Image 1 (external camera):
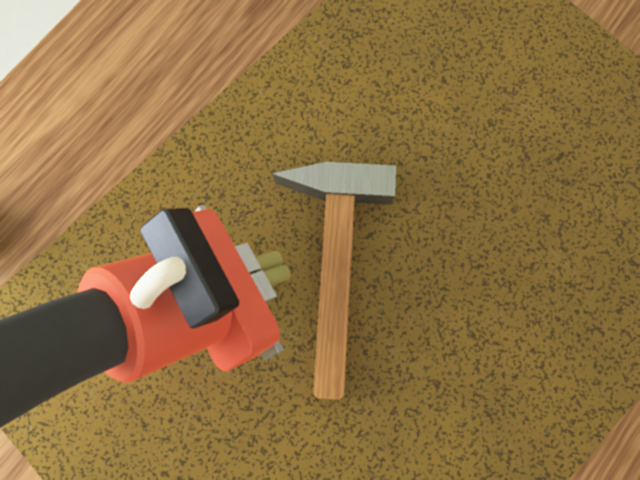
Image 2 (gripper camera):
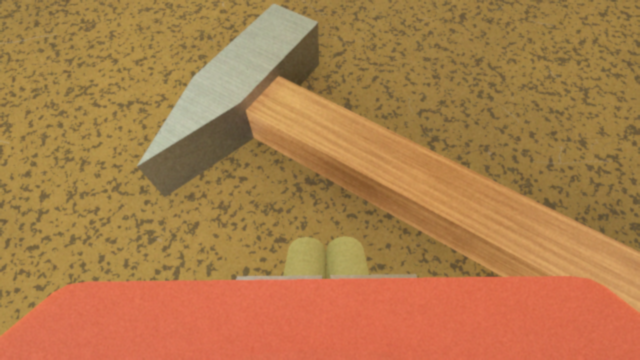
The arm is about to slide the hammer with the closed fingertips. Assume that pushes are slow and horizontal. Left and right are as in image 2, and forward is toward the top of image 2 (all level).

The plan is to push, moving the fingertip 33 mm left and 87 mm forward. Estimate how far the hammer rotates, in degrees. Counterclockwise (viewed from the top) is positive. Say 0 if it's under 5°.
14

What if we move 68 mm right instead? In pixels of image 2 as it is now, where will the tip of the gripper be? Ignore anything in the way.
(516, 251)

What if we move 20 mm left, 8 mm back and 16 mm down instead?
(275, 286)
